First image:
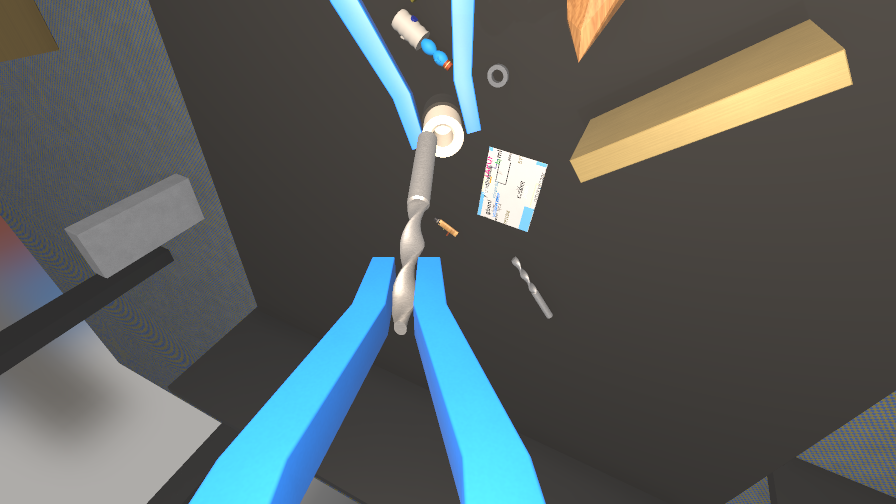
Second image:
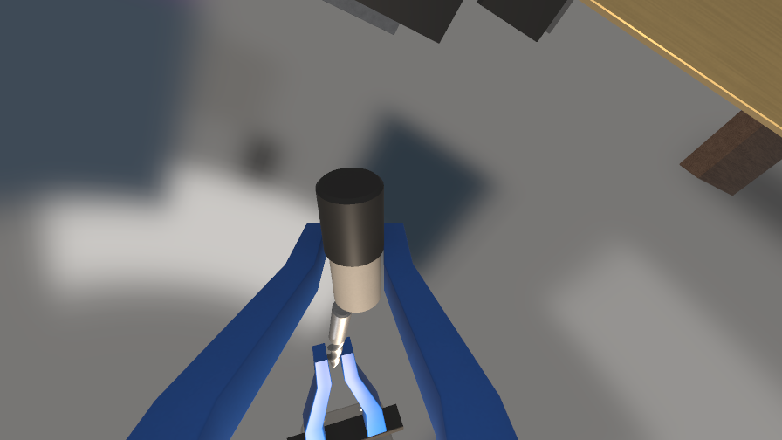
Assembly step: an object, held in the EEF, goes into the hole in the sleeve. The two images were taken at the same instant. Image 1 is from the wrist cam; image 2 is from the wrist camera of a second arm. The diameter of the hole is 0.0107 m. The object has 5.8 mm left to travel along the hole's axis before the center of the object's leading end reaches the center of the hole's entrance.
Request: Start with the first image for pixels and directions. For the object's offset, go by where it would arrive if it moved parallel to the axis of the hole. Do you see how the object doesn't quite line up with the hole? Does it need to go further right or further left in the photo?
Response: It needs to go further right.
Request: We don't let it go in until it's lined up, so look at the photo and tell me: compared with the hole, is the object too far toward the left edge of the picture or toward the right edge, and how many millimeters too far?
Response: Toward the left edge, 7.4 mm
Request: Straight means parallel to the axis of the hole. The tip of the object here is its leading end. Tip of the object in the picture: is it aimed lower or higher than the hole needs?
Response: higher
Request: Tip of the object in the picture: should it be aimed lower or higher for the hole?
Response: lower
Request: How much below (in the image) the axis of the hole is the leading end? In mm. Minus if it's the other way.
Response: -0.9
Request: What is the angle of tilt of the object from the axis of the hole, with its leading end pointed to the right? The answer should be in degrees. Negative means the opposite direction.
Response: 4
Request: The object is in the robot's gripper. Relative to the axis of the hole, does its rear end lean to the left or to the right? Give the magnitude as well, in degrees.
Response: 4° left
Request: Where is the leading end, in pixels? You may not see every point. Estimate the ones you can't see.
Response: (427, 138)
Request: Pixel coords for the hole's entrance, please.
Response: (442, 136)
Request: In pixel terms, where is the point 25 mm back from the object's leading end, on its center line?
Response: (422, 171)
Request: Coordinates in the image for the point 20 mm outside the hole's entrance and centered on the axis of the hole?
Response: (443, 148)
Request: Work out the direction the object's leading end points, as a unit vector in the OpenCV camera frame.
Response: [0.06, -0.77, 0.63]
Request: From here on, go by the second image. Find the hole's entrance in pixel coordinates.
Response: (357, 293)
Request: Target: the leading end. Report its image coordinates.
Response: (342, 307)
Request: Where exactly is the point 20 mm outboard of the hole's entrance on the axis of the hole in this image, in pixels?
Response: (359, 321)
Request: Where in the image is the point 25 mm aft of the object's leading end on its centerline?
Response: (339, 324)
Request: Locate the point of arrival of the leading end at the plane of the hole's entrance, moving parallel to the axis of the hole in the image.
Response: (341, 298)
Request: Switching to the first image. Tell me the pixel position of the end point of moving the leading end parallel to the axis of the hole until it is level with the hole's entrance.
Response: (428, 135)
